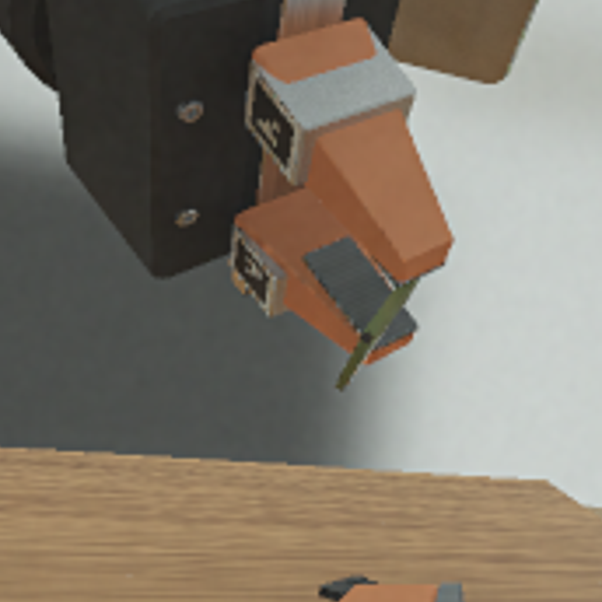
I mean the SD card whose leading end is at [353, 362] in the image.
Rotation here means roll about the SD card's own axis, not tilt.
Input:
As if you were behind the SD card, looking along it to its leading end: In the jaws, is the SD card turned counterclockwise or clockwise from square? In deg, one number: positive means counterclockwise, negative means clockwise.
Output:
4.5
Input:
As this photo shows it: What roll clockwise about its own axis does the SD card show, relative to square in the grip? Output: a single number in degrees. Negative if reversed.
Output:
4.5
